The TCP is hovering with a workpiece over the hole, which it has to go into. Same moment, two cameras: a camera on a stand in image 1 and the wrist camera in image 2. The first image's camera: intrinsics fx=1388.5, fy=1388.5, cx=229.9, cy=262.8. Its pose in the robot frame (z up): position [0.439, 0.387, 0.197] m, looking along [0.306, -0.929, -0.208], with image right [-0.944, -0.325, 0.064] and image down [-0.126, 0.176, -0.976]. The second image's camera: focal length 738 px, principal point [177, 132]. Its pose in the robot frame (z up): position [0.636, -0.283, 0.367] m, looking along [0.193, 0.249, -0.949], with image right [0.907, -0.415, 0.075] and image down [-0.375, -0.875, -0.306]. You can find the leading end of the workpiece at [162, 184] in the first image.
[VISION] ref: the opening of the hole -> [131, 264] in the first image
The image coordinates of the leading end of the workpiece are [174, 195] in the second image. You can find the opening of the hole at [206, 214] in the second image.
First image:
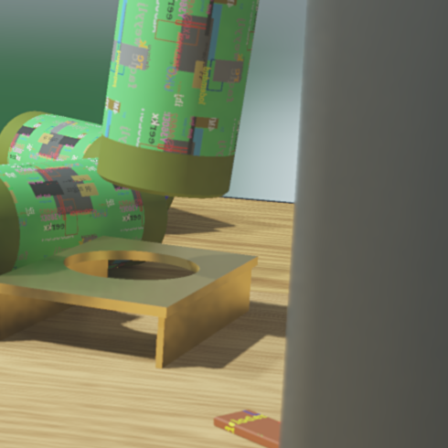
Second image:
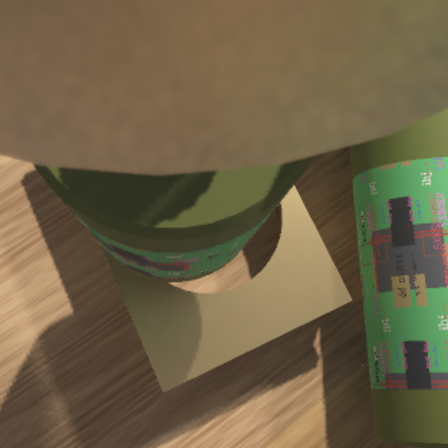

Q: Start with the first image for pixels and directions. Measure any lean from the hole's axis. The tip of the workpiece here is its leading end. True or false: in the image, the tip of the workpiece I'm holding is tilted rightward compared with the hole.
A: False
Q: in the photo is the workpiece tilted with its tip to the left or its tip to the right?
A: left
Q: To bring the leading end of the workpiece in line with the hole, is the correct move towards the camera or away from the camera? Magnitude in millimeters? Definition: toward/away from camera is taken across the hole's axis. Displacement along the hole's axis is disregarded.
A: Away, 11.1 mm
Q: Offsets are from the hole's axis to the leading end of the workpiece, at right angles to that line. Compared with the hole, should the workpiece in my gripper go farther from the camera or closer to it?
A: It should go farther from the camera.
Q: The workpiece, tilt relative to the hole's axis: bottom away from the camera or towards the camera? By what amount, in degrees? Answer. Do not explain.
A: Away, 1°
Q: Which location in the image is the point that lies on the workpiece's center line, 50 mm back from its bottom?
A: [177, 81]
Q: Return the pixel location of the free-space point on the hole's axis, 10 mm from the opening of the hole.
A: [132, 245]
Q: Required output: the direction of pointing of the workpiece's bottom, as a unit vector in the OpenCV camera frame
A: [-0.15, 0.96, 0.22]
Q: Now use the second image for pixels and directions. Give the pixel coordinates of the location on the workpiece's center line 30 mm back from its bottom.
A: [173, 180]
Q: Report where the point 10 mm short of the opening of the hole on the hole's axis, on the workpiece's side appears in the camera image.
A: [208, 209]
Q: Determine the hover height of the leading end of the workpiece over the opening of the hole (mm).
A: 43.1 mm
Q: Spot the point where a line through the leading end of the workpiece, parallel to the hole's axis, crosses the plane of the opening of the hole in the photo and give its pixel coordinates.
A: [167, 217]
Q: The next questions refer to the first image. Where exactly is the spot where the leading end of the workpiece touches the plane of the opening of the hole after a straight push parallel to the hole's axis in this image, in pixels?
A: [158, 270]
